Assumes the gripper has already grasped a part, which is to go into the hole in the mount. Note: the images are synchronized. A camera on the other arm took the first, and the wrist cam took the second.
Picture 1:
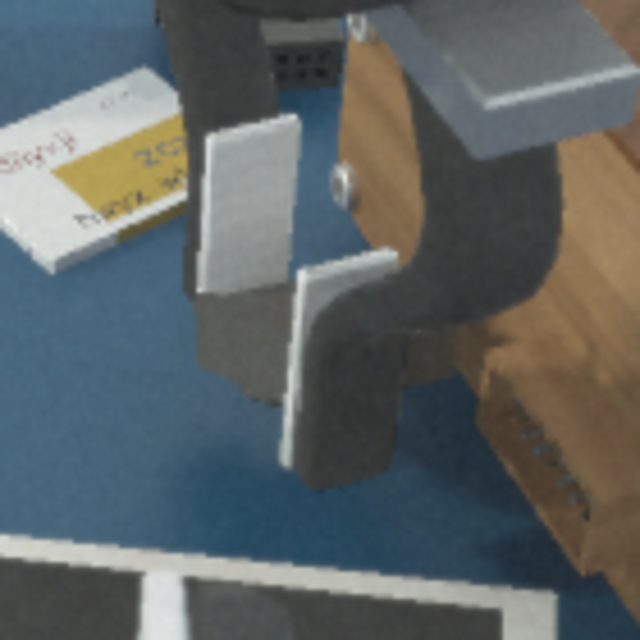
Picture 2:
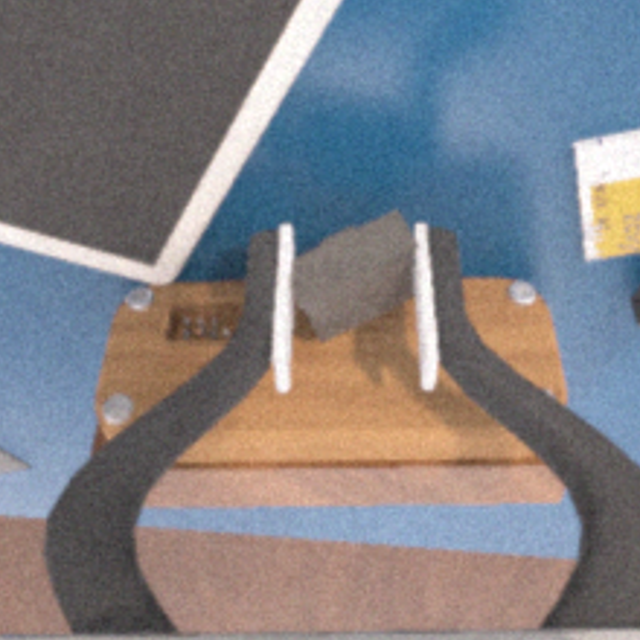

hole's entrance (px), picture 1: (535, 461)
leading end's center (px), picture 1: (397, 321)
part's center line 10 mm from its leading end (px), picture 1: (319, 339)
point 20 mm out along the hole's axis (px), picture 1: (351, 509)
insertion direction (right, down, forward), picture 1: [0.95, -0.24, 0.20]
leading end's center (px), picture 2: (363, 303)
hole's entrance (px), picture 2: (225, 321)
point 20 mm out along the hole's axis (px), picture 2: (209, 254)
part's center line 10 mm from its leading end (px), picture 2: (355, 278)
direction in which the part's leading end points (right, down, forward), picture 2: [0.14, 0.53, 0.84]
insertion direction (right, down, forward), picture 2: [0.01, 0.67, 0.75]
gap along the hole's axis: 2.7 mm
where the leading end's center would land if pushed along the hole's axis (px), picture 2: (363, 311)
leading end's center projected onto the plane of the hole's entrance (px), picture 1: (420, 315)
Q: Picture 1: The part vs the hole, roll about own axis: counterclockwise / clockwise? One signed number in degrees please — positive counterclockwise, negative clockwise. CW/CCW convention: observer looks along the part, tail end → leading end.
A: 24
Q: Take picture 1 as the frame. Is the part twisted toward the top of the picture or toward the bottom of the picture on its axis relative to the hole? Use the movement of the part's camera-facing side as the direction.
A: up
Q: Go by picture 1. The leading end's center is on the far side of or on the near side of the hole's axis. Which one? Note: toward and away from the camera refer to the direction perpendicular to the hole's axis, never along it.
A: far side
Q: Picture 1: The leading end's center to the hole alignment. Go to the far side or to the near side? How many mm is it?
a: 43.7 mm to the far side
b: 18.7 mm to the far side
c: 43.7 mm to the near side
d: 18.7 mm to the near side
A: d
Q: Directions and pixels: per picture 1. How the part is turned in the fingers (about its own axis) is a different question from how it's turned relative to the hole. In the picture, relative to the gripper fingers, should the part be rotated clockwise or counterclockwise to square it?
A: It should be rotated clockwise.
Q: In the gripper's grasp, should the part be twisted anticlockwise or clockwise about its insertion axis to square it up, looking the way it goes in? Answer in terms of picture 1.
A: Clockwise
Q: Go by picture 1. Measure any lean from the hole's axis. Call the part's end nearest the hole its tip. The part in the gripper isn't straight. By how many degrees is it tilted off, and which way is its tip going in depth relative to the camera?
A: 12°, tip away from the camera
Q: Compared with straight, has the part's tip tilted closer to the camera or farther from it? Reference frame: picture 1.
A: Farther from the camera.
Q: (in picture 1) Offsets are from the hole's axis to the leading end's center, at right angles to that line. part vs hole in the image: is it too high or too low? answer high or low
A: high
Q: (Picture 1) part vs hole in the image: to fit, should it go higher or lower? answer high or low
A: low
